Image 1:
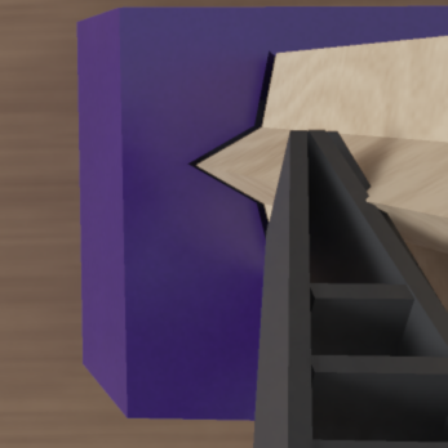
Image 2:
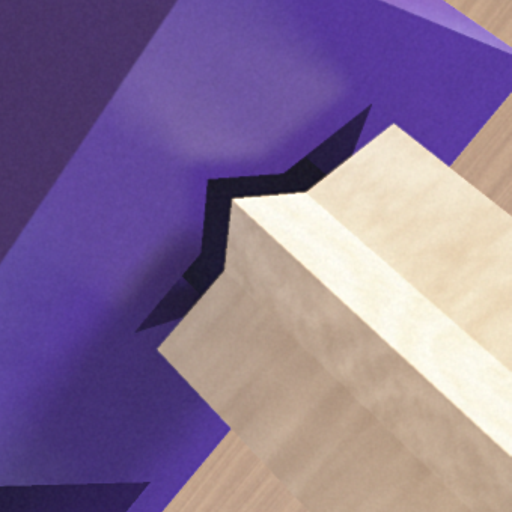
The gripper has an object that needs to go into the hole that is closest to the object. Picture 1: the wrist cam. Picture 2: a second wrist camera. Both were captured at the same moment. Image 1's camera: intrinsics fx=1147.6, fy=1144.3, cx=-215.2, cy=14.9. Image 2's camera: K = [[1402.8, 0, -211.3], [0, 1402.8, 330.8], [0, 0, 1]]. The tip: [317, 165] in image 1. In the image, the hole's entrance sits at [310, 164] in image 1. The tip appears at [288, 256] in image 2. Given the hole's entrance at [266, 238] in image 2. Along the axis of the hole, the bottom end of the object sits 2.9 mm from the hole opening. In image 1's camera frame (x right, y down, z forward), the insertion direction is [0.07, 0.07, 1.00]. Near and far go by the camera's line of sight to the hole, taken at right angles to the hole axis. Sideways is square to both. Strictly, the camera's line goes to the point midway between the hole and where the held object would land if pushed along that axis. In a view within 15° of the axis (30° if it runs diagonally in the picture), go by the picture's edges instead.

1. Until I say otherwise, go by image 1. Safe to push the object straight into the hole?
Yes. It's lined up and straight, so slide it straight in.
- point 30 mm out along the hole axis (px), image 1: [423, 181]
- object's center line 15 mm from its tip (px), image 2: [404, 363]
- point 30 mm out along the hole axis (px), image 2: [509, 463]
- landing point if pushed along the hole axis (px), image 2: [267, 237]
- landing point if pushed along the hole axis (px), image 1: [308, 164]
